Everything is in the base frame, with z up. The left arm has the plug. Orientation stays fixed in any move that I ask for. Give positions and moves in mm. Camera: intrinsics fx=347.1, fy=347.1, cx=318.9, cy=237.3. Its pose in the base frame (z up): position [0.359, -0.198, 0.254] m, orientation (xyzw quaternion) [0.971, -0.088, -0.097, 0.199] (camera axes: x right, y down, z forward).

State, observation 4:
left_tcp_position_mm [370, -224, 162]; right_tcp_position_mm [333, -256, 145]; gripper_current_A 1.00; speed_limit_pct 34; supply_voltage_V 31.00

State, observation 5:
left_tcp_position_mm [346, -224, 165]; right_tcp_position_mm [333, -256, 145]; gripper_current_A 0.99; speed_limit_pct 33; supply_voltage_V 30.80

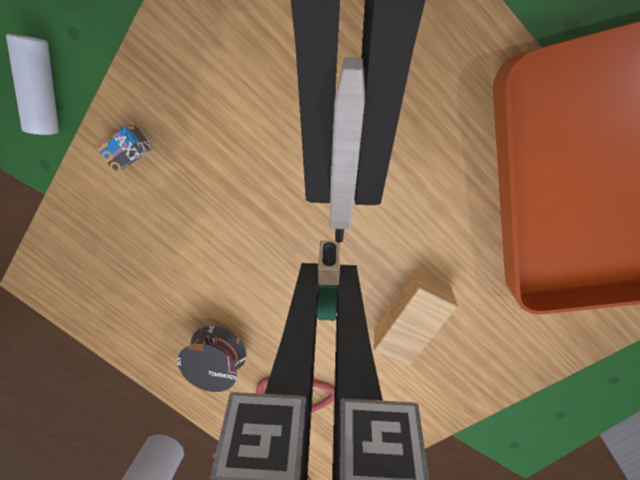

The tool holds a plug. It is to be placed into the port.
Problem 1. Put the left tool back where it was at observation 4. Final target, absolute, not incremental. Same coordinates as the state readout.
[370, -224, 162]
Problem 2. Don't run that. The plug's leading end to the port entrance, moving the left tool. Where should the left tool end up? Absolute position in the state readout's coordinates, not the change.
[341, -232, 161]
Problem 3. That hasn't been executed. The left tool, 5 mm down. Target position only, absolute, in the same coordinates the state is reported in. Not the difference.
[346, -224, 160]
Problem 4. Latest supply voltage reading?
30.80 V
